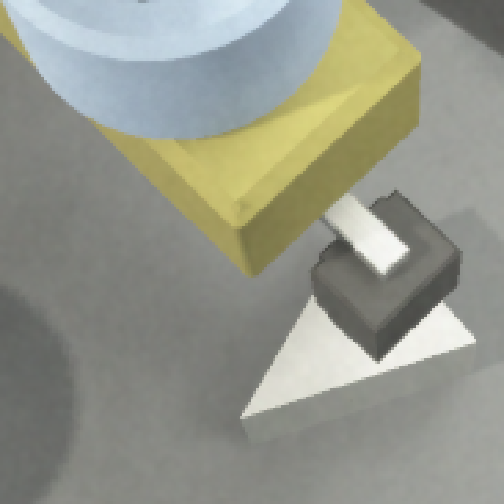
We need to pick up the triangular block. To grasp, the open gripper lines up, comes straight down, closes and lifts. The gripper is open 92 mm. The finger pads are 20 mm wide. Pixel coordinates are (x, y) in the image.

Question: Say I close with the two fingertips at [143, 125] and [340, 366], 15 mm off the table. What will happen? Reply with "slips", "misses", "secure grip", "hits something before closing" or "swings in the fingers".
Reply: hits something before closing
